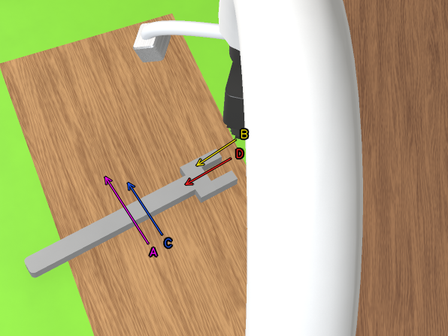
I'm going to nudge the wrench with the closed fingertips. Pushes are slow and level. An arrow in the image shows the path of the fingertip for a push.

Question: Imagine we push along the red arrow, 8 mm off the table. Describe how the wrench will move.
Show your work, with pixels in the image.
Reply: The push goes from [230, 158] to [185, 184].
In the image, it goes mostly left.
The center of mass is at [139, 211].
The push's line passes through the center of mass.
Pushing left, through the center of mass, slides it with almost no turn.
Answer: It slides along with almost no turn.
